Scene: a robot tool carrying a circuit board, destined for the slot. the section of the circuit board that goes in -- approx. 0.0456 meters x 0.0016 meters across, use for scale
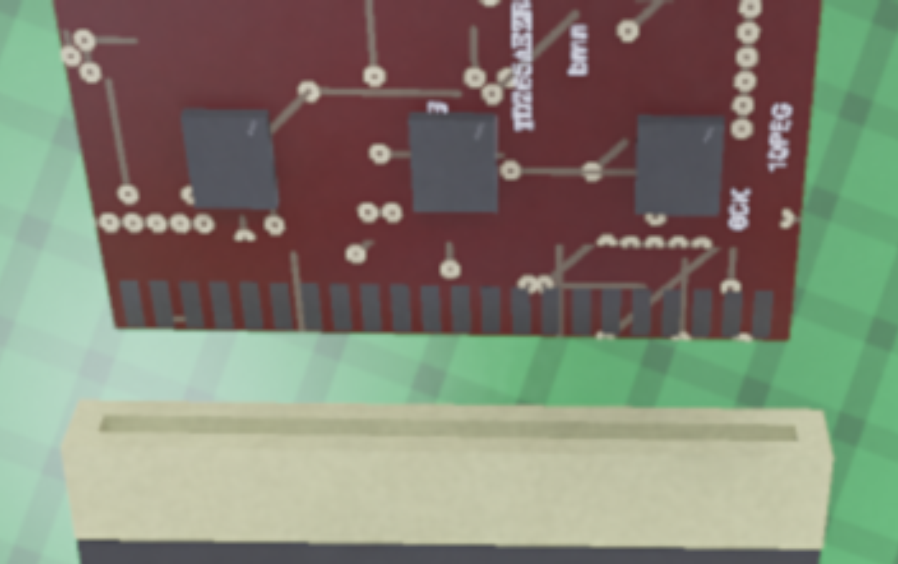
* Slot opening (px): (449, 428)
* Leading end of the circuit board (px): (451, 330)
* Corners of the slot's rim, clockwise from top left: (103, 414), (795, 424), (798, 441), (97, 431)
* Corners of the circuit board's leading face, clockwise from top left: (124, 318), (783, 330), (784, 343), (119, 331)
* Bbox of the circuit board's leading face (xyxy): [119, 318, 784, 343]
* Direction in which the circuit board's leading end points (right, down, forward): [0.00, 0.70, 0.71]
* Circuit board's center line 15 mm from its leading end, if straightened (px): (447, 111)
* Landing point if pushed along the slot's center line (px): (452, 385)
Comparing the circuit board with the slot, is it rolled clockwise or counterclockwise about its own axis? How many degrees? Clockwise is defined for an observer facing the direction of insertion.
2 deg clockwise
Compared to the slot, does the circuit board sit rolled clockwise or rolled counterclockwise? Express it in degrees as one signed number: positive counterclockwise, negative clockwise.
-2
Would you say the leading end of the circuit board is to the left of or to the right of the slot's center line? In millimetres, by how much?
0 mm
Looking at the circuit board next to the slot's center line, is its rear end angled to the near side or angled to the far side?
Near side
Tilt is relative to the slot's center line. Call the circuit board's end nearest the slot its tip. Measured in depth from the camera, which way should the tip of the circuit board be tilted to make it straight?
Toward the camera
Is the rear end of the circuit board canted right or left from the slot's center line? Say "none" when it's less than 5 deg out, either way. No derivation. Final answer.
none
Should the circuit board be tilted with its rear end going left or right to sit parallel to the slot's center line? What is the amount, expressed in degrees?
1 deg right
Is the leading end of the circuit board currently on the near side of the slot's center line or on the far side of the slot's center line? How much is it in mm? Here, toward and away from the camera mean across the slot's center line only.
6 mm to the far side
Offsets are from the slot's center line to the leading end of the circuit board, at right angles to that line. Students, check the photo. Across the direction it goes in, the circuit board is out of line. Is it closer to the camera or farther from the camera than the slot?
Farther
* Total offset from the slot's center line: 6 mm
